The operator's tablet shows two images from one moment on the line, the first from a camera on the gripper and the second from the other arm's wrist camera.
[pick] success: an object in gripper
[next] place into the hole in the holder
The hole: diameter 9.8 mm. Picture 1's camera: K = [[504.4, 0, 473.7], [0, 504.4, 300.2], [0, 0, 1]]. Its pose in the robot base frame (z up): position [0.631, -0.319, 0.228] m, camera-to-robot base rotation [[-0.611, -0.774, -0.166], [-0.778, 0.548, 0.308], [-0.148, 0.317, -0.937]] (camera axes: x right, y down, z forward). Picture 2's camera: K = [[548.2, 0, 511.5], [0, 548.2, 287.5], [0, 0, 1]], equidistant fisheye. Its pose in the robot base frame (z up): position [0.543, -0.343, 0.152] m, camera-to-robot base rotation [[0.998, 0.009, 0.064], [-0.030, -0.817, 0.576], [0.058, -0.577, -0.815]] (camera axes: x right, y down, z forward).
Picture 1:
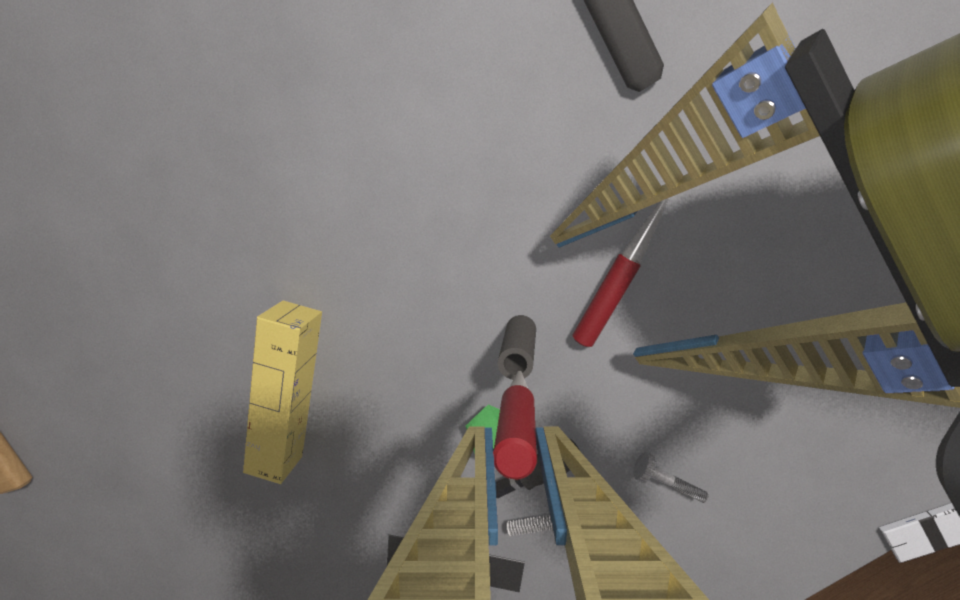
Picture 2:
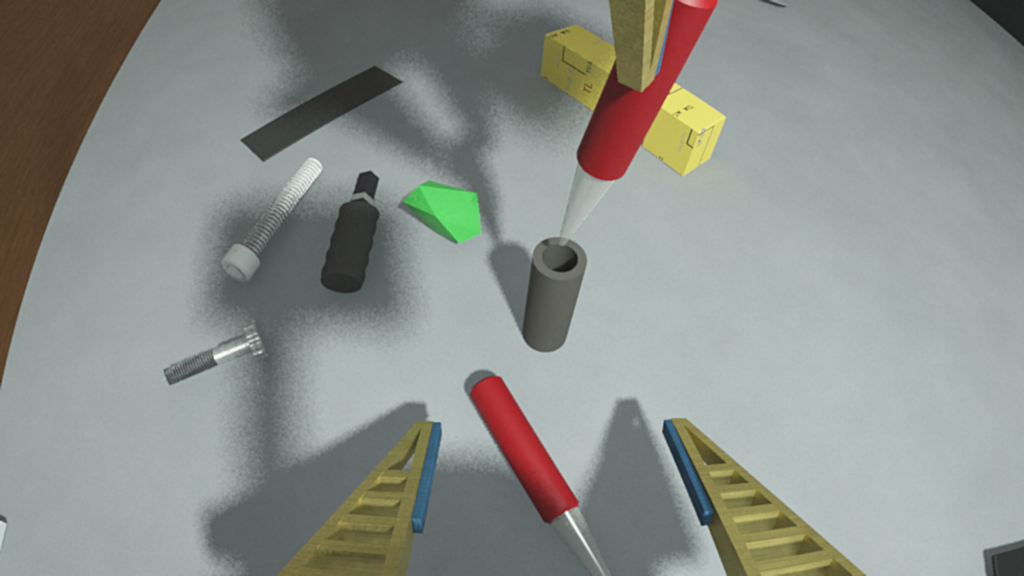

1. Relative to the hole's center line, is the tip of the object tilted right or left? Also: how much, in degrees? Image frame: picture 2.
9 degrees left
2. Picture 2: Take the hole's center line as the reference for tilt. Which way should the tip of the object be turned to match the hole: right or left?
Right
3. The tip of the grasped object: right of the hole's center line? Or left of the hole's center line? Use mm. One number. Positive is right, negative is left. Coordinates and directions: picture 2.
-0.4
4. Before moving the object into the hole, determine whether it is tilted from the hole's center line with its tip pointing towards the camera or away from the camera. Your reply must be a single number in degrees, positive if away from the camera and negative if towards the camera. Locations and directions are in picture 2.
7
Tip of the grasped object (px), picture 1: x=519, y=373
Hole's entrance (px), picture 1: x=515, y=364
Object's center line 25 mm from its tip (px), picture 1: x=518, y=393
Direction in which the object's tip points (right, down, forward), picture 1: [0.11, -0.14, 0.98]
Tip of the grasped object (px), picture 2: x=561, y=242
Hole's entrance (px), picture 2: x=560, y=257
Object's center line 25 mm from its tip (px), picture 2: x=591, y=182
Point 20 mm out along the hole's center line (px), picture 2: x=570, y=205
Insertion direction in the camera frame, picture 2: [-0.06, 0.58, 0.81]
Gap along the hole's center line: 8.9 mm
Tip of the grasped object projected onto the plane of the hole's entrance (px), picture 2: x=557, y=264
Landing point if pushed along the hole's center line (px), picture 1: x=520, y=363
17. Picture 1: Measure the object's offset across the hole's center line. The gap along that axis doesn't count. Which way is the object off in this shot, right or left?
It's off to the right.
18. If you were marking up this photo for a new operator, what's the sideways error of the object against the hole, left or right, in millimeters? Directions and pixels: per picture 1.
Right, 2.2 mm
